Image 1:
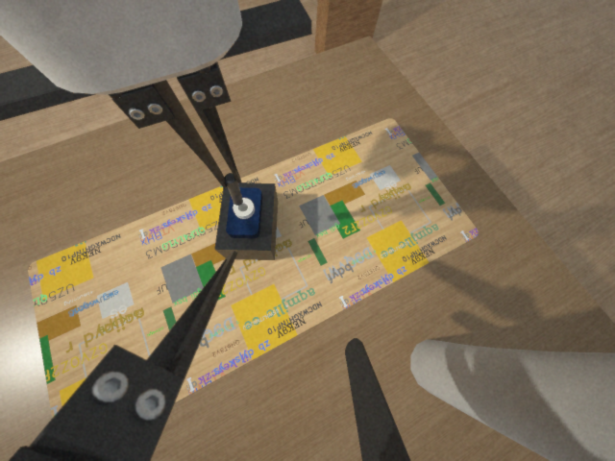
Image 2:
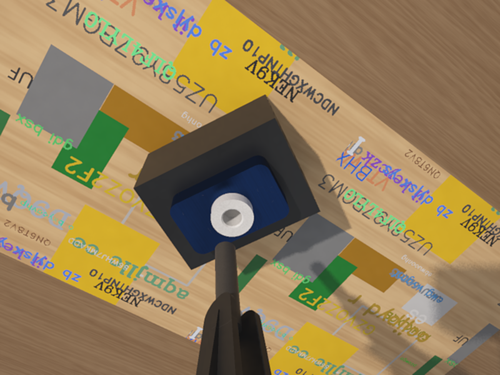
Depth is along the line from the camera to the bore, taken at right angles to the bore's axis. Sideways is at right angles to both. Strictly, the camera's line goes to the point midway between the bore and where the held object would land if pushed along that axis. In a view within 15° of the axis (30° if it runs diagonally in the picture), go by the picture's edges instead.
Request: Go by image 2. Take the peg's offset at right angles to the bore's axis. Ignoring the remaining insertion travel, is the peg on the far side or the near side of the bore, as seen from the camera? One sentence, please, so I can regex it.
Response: It is on the far side.
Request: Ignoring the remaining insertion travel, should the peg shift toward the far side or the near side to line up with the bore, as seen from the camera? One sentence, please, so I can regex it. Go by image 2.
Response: It should shift toward the near side.
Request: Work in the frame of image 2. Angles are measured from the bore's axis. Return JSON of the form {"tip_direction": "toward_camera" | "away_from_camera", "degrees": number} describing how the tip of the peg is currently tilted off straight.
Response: {"tip_direction": "toward_camera", "degrees": 5}
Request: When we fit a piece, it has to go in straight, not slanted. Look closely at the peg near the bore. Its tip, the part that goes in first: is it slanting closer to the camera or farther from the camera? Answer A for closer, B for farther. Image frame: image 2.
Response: A
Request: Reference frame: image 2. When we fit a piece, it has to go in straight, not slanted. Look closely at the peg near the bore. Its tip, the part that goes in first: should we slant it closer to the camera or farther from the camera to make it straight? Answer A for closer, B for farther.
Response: B
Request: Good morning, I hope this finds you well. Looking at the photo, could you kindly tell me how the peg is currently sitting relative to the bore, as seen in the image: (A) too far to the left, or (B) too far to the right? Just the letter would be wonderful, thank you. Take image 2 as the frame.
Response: A
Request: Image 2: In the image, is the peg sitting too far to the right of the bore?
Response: No
